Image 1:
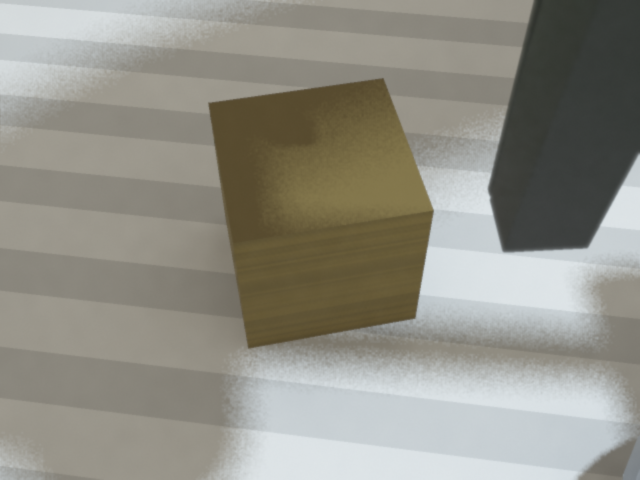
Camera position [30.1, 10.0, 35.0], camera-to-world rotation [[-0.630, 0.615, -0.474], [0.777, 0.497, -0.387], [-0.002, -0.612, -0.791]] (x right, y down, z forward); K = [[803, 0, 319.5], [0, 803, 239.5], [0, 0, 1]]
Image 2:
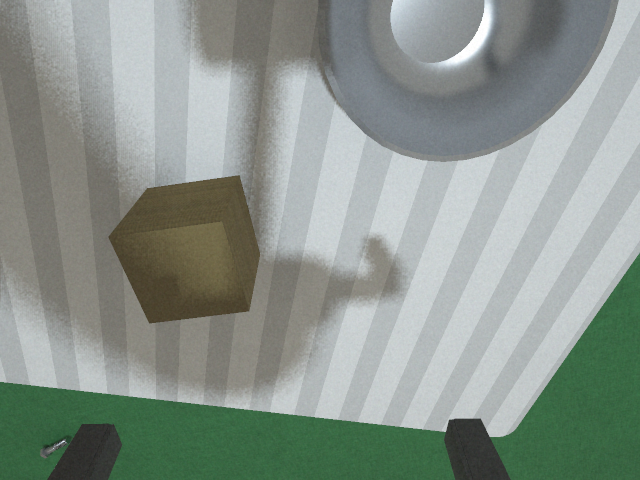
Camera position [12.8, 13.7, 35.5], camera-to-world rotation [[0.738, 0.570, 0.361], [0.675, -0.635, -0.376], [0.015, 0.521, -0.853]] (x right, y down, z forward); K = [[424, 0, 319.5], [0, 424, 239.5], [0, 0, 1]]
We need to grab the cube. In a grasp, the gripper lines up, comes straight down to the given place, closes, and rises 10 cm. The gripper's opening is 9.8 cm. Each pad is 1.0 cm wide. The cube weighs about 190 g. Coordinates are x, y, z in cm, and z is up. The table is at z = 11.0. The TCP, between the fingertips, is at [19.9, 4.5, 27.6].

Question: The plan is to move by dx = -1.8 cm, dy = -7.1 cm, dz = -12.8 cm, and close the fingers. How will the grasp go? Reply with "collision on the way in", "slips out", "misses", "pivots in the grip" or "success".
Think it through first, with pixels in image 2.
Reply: Open fingertips: [116, 282] and [278, 281]
Their height above the table: 3.8 cm
Way in: clear.
The fingers overlap it by 2.1 cm from their tips.
Width at the pads: 6.0 cm
Once gripped, the pads press on it about 5° from head-on.
Weight: about 190 g
Center of mass: [195, 246], 2.0 cm horizontally from the middle of where it's gripped
The pads can hold that.
Answer: success

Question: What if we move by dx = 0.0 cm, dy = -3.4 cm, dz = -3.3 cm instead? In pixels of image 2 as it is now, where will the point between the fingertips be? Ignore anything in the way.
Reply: [233, 394]

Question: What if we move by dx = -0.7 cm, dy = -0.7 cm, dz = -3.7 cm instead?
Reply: [261, 342]
